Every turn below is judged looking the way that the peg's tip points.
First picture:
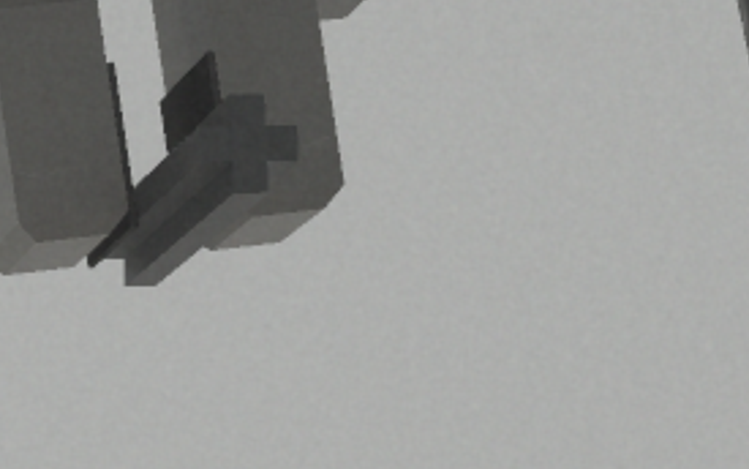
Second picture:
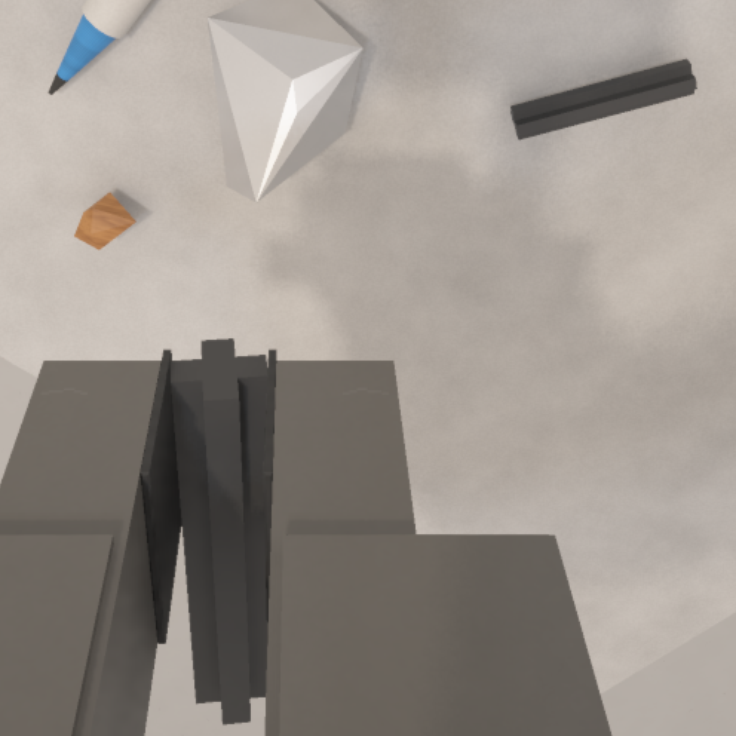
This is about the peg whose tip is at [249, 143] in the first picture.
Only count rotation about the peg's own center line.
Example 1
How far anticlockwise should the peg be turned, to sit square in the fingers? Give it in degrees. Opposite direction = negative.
-6
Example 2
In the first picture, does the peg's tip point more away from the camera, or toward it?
toward
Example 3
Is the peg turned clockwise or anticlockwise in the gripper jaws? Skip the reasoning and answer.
anticlockwise
